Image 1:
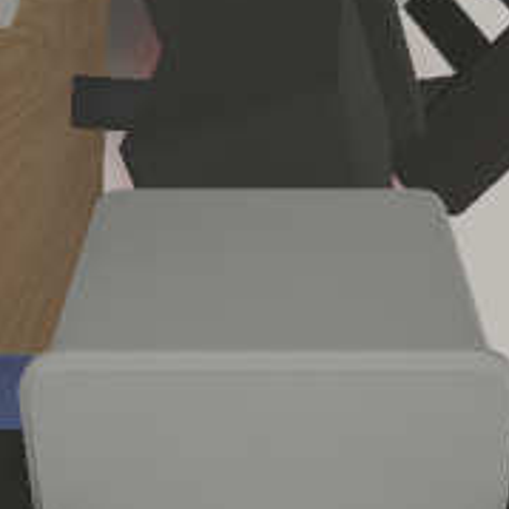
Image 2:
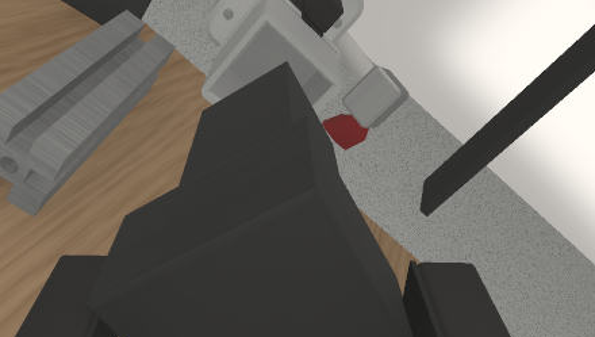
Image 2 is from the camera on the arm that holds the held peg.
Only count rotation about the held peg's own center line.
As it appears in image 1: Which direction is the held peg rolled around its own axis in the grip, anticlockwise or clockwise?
Clockwise
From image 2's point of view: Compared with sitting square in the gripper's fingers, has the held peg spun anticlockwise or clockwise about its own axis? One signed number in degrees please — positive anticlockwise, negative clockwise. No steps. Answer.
31
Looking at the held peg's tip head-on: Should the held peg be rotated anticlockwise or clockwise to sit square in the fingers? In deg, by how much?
Anticlockwise, 31°
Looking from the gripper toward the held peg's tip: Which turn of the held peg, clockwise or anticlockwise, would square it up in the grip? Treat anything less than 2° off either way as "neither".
Clockwise
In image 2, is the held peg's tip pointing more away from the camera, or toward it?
Away
